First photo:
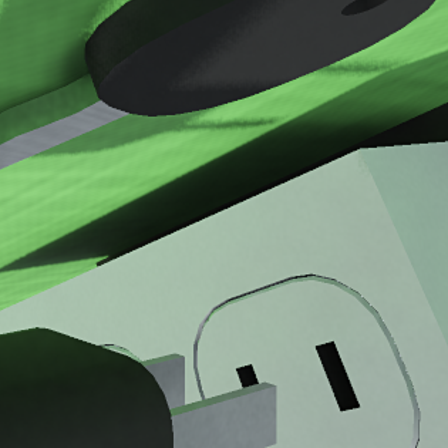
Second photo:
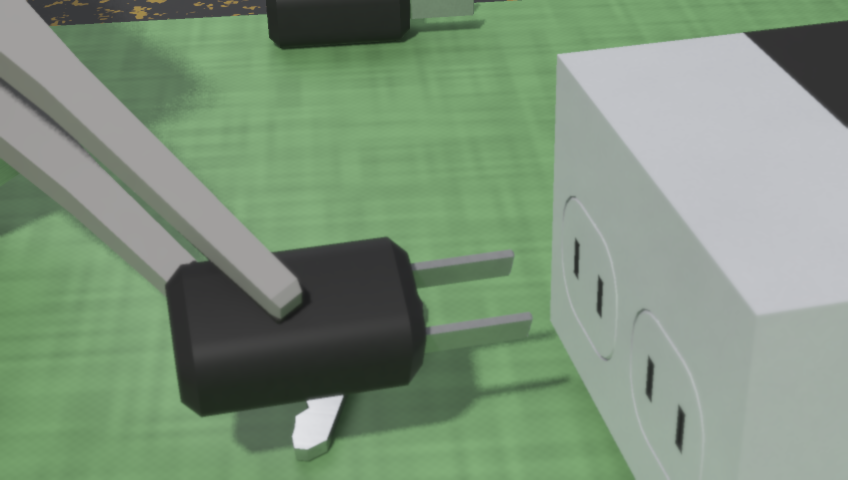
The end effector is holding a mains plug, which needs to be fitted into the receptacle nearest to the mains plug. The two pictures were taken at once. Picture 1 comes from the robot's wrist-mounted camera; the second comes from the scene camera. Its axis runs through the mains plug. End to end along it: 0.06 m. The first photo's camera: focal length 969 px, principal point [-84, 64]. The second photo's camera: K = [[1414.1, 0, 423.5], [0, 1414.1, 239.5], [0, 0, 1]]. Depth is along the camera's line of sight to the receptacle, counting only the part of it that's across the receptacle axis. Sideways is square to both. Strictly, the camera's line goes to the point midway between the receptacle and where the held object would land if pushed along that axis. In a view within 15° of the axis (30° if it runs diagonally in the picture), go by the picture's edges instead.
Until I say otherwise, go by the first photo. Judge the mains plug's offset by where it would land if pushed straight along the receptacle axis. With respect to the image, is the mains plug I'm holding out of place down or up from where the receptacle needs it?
up
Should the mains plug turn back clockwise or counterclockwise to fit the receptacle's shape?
counterclockwise
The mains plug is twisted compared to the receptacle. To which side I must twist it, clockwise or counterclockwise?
Counterclockwise
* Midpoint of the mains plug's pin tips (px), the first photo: [225, 395]
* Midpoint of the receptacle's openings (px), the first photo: [294, 386]
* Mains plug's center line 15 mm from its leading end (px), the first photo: [132, 422]
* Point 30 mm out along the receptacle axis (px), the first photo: [116, 439]
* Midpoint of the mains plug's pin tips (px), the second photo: [520, 293]
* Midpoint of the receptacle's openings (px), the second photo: [588, 277]
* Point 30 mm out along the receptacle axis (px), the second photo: [419, 301]
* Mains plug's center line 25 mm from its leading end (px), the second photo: [378, 313]
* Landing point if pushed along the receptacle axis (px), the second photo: [587, 283]
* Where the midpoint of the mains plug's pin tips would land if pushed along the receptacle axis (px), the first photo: [290, 376]
